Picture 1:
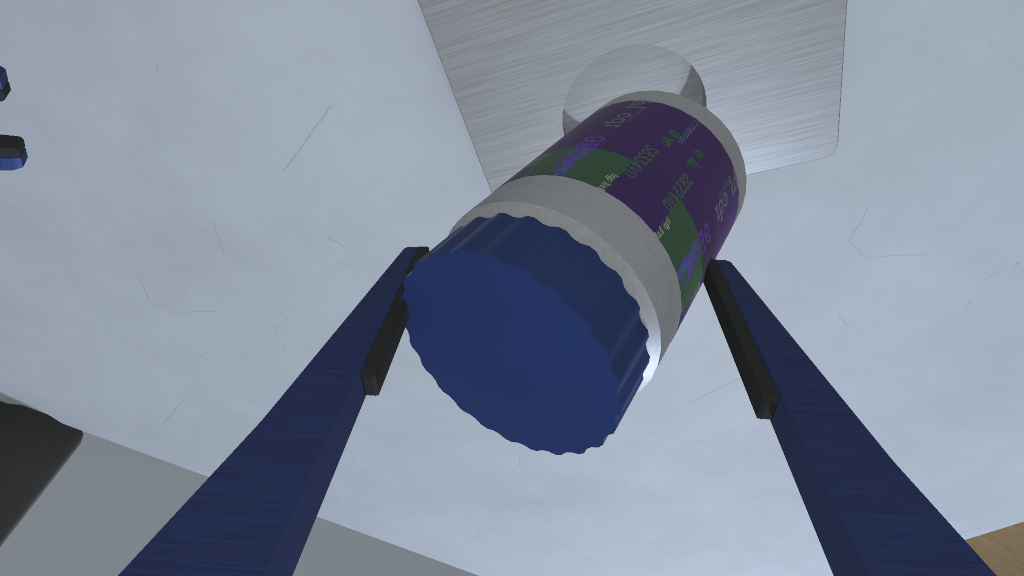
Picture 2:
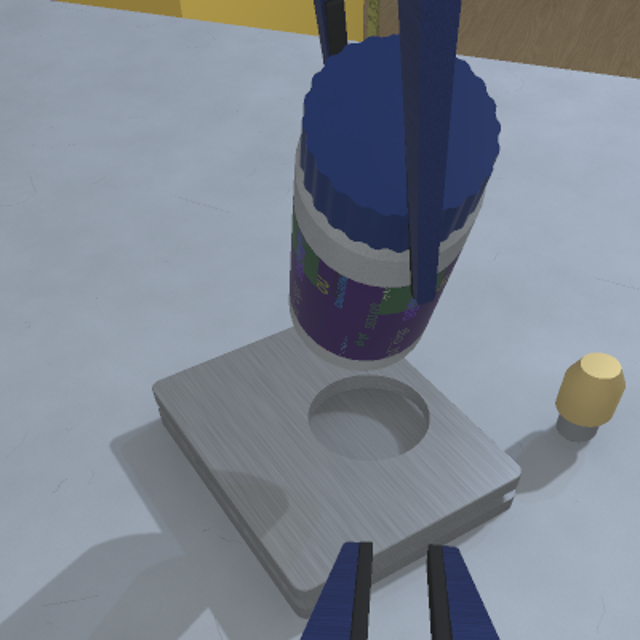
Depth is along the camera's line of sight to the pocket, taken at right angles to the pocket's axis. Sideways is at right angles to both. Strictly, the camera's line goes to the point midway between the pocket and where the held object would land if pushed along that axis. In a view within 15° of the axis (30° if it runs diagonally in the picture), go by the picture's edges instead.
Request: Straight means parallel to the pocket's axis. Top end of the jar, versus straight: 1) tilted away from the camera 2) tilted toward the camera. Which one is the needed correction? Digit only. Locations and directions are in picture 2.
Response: 1

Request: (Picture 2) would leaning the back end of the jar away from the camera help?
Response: yes

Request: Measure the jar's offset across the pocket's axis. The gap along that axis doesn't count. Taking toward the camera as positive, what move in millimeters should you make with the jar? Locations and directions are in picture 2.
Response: -0.8 mm

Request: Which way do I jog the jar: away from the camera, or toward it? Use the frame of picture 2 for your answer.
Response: away

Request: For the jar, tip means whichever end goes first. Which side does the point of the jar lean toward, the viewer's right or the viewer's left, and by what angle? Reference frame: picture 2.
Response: The viewer's left, 7°

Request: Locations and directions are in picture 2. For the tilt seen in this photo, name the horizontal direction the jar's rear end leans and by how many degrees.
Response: Right, 7°

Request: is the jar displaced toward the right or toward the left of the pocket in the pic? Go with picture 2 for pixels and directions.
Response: toward the left

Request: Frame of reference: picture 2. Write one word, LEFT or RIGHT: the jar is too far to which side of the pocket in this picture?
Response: LEFT
